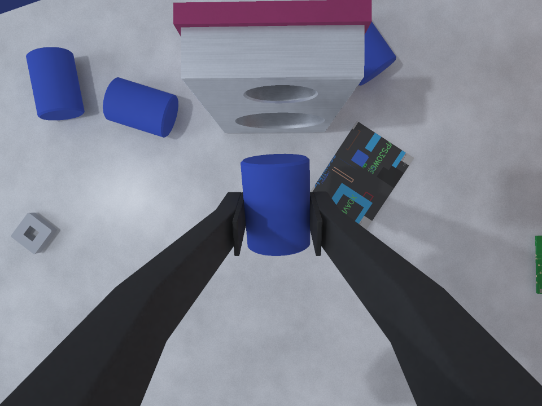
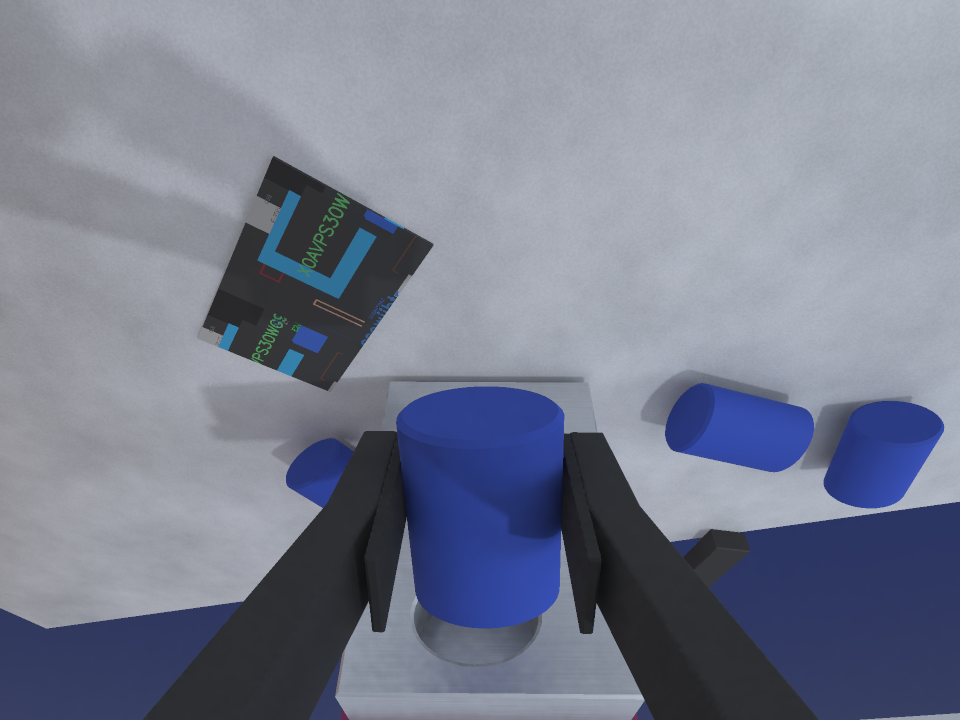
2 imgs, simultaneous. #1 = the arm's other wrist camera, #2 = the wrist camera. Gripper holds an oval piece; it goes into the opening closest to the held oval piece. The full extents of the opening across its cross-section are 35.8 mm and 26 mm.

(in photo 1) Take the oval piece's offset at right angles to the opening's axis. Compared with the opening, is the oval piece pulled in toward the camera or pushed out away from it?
Pulled in
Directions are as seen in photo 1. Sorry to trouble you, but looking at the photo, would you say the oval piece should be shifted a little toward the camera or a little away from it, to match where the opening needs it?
away
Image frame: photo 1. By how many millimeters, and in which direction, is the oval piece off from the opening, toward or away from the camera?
7 mm toward the camera
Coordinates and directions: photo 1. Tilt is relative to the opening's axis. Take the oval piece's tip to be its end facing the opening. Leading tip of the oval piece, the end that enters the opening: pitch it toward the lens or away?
Away
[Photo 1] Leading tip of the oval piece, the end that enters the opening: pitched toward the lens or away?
Toward the lens
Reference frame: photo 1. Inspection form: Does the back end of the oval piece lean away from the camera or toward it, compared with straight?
The back end leans 20° away from the camera.
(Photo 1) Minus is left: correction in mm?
3 mm
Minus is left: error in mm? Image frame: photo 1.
-3 mm
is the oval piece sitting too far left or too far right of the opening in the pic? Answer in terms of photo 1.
too far left
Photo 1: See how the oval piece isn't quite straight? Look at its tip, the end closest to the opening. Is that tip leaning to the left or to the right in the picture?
Left
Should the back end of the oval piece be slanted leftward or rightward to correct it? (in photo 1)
It should be slanted leftward.
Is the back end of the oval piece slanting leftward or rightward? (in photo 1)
It slants rightward.
